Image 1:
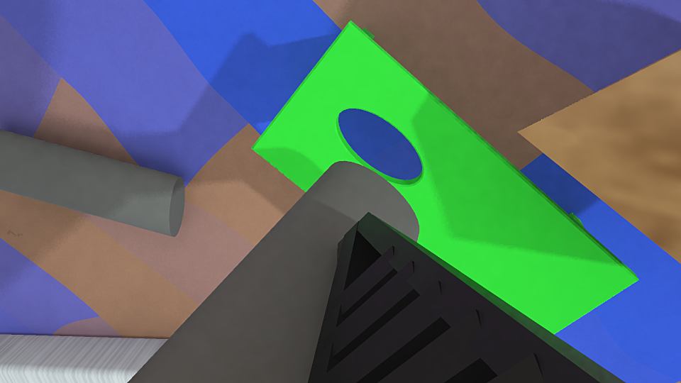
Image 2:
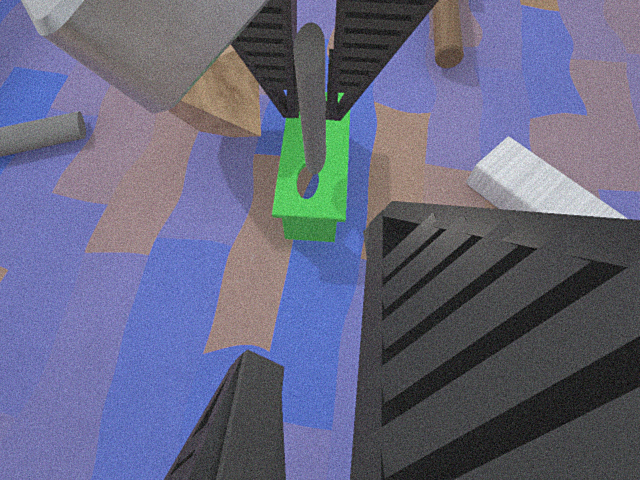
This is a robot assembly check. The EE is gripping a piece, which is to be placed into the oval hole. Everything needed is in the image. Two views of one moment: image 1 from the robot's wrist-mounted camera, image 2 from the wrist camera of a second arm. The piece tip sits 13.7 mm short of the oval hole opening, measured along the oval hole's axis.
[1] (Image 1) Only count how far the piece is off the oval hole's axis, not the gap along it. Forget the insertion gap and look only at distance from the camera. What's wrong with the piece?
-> Too far from the camera.
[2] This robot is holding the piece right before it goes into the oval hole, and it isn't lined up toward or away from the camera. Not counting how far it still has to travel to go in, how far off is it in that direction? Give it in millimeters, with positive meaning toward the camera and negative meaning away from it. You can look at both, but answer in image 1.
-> -4 mm
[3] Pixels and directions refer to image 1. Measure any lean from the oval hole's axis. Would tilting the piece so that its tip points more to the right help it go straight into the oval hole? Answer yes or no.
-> no
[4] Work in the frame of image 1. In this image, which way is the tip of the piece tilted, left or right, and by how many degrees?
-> Right, 5 degrees
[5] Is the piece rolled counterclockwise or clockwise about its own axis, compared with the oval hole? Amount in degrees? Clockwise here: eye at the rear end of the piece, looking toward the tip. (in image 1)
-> 1° counterclockwise
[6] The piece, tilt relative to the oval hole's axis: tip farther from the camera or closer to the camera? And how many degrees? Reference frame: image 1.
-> 5° farther
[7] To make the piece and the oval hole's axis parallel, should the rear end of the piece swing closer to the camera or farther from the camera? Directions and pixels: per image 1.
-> farther
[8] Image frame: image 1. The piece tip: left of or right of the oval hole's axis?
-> right
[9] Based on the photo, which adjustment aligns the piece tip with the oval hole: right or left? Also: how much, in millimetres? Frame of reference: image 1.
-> 2 mm left
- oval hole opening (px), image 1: (379, 148)
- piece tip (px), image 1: (373, 202)
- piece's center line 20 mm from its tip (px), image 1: (345, 257)
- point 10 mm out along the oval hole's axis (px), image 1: (373, 168)
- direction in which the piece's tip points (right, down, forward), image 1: [0.25, -0.33, 0.91]
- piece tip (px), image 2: (315, 154)
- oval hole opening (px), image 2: (307, 179)
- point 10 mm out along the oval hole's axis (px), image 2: (307, 166)
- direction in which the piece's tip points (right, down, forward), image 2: [0.02, 0.35, 0.94]
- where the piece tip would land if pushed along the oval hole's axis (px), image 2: (315, 174)
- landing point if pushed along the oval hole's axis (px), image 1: (381, 170)
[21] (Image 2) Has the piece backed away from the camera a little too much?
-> Yes
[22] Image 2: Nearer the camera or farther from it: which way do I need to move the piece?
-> Nearer the camera.
